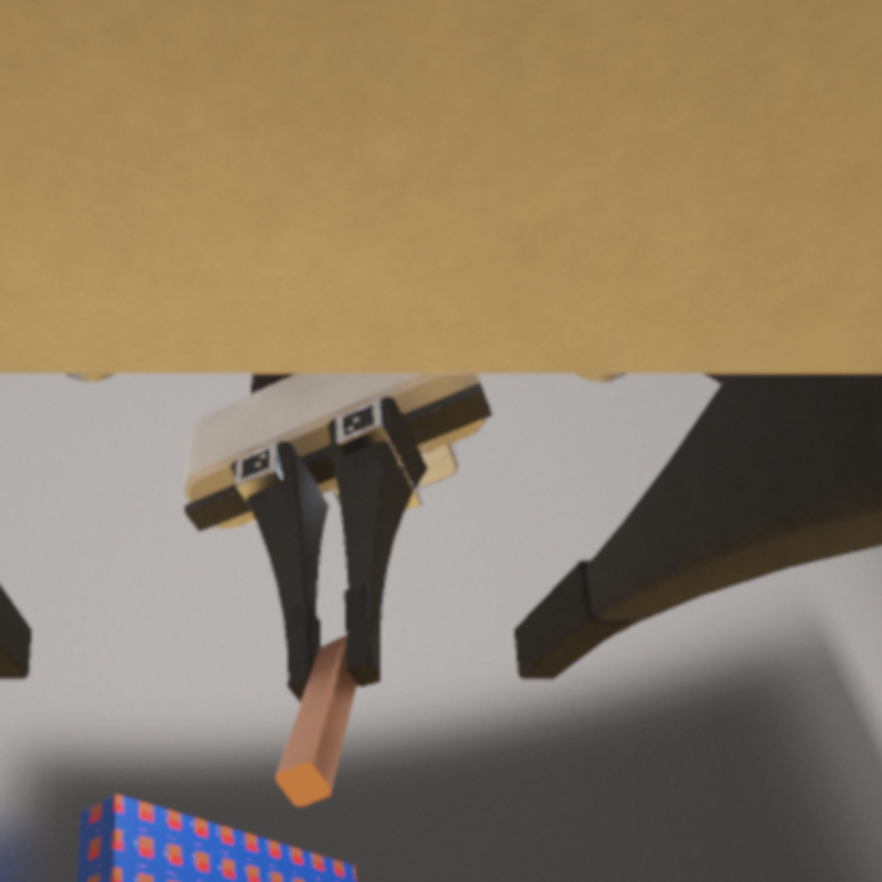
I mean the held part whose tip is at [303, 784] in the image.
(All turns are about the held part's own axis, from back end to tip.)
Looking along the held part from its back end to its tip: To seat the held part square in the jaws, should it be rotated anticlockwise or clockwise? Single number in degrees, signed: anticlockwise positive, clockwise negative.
9
